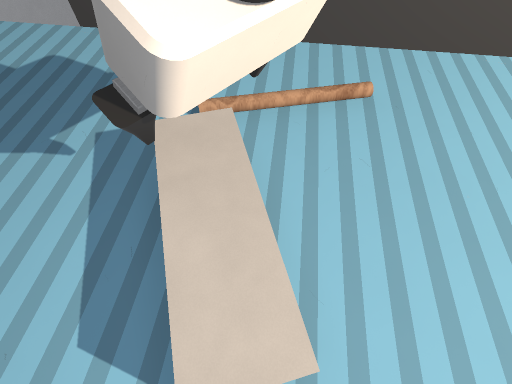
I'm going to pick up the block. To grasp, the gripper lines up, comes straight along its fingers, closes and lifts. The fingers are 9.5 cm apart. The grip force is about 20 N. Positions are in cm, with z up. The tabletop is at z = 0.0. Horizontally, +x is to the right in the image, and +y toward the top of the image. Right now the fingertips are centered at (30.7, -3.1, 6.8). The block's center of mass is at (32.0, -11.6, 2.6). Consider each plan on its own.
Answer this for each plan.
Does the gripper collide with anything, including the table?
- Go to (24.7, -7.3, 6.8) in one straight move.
No
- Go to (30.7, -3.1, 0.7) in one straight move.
Yes
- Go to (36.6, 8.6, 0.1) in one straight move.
Yes
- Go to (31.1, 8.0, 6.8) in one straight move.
No
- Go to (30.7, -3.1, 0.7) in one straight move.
Yes
